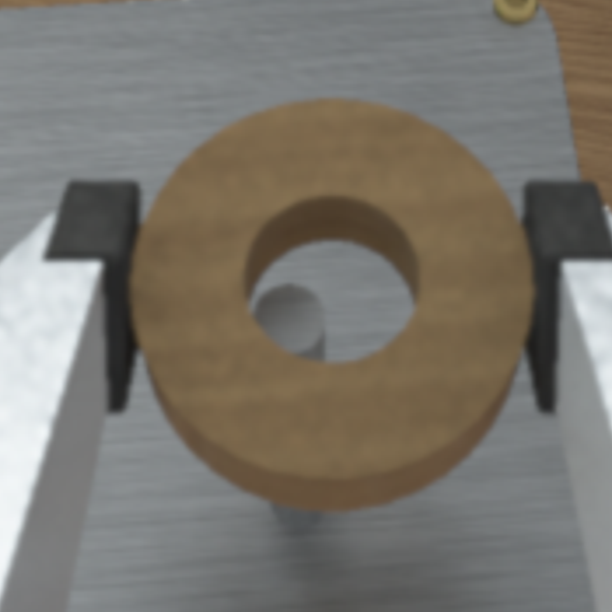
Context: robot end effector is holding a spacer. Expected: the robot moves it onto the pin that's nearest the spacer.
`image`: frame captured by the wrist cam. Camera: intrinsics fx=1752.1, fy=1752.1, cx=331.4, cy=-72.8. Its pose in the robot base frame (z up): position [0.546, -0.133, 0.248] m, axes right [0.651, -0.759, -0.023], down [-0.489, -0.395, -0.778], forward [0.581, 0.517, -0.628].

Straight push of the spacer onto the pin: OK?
Not yet. Move the spacer 4 mm left. Then slide it straight on.

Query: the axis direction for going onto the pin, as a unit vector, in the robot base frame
[0.22, 0.21, -0.95]

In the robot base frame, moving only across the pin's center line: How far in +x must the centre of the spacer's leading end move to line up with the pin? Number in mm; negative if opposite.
-2

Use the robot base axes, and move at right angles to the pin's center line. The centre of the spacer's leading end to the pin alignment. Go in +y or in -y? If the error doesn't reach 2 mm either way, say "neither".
+y

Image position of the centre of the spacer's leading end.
x=331, y=319

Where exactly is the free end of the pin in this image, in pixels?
x=288, y=318

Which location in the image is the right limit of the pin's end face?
x=325, y=317

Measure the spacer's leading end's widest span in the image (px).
379 px

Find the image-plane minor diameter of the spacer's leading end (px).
362 px

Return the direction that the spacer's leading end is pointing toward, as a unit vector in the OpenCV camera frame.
[0.00, 0.55, 0.84]

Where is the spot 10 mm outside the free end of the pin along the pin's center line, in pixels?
x=286, y=279

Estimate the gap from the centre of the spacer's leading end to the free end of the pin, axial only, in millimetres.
2 mm

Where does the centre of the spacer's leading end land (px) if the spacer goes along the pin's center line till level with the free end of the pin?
x=331, y=325

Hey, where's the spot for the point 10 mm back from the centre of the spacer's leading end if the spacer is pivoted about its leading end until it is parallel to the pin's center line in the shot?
x=331, y=279
